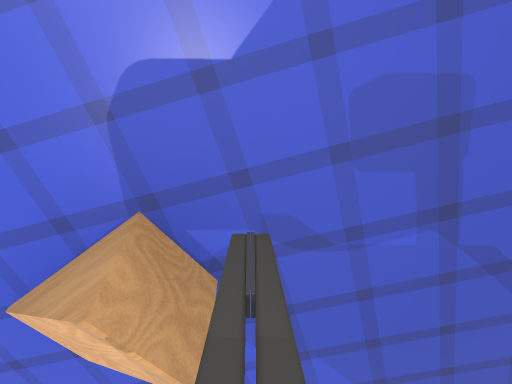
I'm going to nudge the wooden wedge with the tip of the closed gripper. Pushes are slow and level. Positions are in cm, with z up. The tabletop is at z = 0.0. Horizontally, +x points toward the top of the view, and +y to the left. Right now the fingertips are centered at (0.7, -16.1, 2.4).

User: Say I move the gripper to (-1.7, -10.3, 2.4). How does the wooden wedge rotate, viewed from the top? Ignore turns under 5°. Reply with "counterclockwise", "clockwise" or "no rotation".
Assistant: counterclockwise

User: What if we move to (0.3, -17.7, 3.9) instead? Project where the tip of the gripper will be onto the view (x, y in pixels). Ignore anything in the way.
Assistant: (307, 285)
